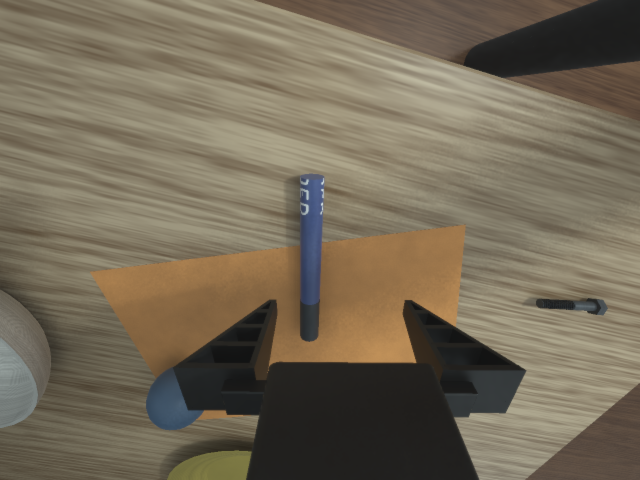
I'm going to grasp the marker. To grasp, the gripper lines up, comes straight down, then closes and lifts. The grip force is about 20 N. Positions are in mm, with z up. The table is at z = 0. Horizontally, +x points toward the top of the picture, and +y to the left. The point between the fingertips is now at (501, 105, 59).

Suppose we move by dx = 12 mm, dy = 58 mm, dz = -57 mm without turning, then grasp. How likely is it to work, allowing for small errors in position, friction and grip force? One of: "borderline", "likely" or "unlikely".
unlikely
